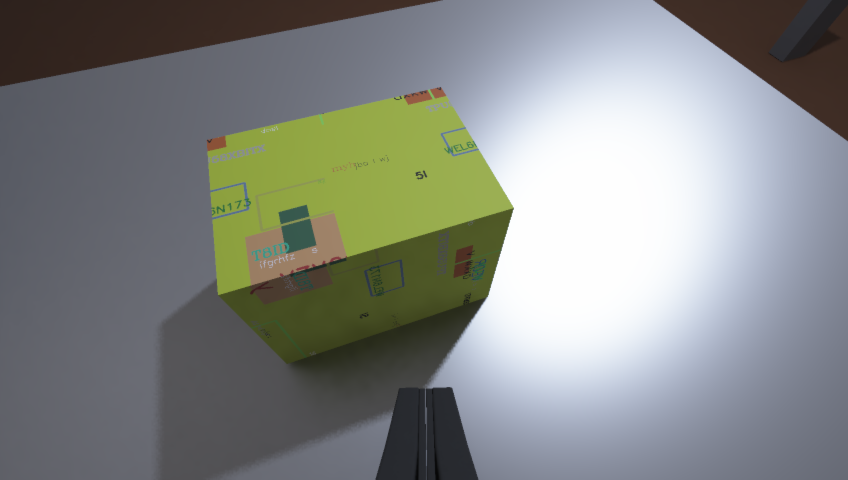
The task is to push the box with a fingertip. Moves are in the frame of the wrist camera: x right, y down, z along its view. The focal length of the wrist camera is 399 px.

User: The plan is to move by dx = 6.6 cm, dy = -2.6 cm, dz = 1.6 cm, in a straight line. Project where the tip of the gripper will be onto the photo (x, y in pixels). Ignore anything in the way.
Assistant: (626, 323)

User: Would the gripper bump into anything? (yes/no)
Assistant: no

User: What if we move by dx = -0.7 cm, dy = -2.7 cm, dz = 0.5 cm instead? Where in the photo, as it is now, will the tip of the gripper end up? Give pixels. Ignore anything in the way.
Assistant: (403, 327)

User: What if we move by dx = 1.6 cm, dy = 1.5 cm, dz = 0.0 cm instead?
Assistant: (482, 476)

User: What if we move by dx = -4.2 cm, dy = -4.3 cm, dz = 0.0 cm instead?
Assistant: (279, 275)
